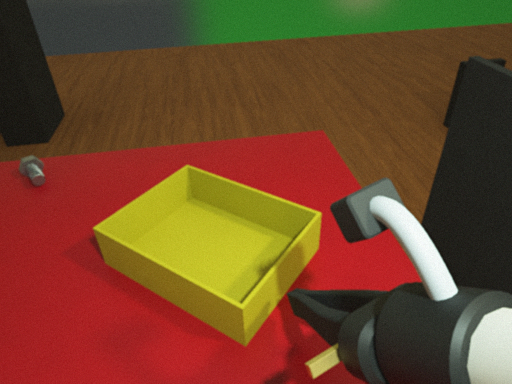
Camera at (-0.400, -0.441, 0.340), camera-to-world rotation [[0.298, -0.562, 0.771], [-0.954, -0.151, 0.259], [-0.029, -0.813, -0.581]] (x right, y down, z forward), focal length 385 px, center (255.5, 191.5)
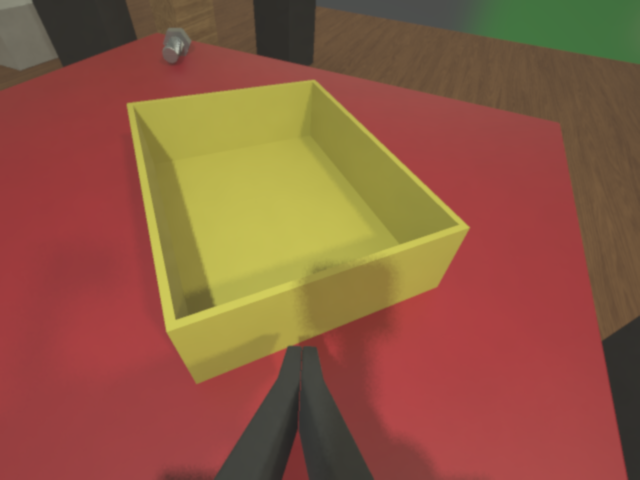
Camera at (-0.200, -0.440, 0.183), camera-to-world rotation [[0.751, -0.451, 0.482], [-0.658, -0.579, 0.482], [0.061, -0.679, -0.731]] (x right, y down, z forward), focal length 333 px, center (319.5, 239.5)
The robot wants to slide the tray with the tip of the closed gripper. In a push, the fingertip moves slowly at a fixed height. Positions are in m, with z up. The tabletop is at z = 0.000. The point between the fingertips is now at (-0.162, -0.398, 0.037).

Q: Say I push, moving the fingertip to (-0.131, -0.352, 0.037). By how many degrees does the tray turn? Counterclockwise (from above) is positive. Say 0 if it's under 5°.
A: 0

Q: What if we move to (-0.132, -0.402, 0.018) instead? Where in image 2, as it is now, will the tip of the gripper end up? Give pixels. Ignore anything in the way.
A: (350, 355)

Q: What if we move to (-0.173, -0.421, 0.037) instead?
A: (316, 434)

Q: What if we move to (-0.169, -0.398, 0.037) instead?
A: (287, 381)
